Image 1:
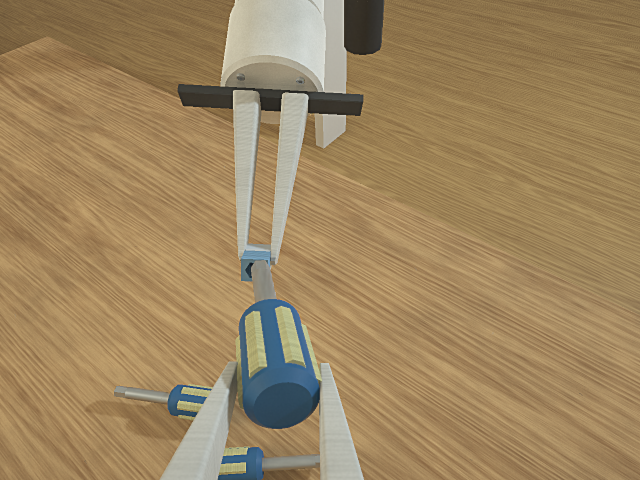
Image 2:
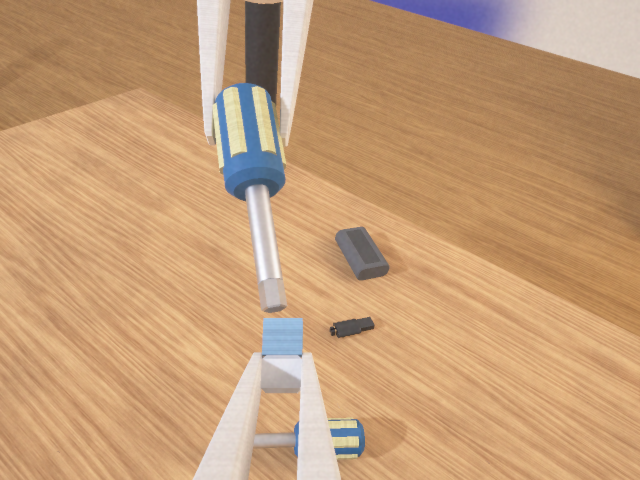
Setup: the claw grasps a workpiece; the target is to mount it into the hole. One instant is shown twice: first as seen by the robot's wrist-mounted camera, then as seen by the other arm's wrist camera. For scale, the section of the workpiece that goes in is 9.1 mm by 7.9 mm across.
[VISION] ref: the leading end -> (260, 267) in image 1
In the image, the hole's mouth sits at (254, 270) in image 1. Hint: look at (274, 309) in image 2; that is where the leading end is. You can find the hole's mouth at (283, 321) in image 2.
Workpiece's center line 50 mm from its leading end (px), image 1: (269, 324)
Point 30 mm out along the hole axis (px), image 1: (246, 297)
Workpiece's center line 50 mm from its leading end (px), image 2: (255, 185)
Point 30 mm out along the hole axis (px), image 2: (286, 240)
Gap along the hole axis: 3 mm
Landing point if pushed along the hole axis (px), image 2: (274, 319)
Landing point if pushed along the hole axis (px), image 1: (261, 264)
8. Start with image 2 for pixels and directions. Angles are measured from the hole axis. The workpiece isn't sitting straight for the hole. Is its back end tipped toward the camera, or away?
Away
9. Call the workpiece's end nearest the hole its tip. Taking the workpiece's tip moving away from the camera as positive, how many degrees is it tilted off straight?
-5°
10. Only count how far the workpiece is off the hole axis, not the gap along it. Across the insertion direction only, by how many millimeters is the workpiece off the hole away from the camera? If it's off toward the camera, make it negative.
-3 mm
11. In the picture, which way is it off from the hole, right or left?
left
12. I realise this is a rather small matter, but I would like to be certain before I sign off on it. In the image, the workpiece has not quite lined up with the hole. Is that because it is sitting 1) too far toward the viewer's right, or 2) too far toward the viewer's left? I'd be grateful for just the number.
2
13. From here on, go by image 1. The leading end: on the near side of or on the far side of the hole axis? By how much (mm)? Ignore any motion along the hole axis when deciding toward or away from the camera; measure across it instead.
Near side, 4 mm
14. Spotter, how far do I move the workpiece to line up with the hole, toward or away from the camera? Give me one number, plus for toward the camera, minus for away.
-4 mm
